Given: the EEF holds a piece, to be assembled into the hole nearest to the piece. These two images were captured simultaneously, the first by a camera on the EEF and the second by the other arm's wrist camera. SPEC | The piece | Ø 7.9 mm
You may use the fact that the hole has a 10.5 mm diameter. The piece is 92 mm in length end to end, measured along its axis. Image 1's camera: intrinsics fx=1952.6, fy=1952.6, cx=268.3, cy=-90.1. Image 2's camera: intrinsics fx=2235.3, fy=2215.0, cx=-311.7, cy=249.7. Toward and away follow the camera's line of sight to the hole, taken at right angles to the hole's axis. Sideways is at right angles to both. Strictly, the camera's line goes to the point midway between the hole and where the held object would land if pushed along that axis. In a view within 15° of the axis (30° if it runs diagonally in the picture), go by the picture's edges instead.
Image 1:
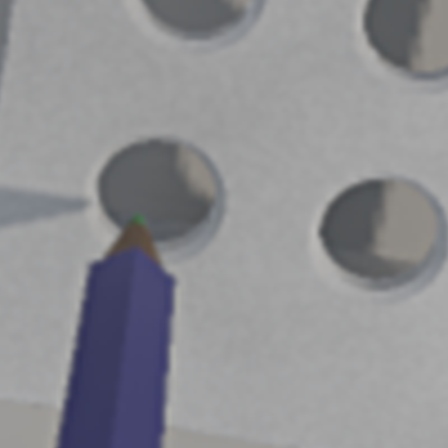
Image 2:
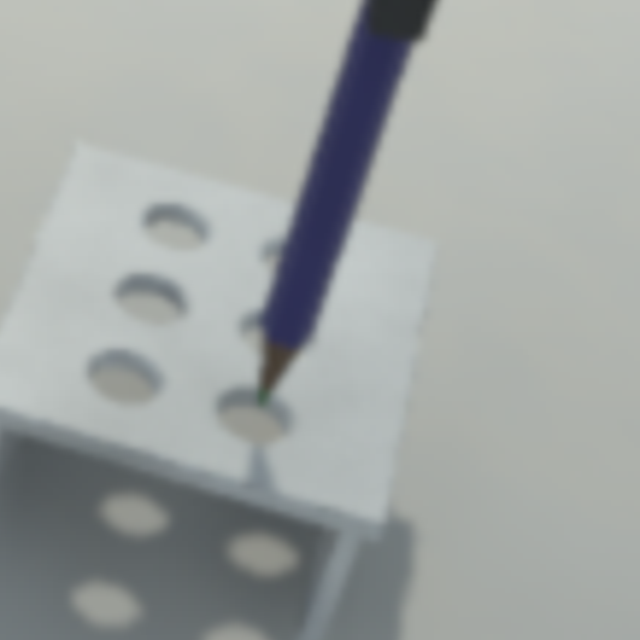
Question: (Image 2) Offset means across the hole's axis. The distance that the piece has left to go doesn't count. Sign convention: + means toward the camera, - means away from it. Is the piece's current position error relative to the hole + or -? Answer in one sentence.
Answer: The error is +.

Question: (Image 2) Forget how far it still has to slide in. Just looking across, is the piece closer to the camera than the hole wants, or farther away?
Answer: closer

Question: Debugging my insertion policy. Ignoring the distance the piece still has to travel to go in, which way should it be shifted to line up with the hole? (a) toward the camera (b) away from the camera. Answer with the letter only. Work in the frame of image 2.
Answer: b
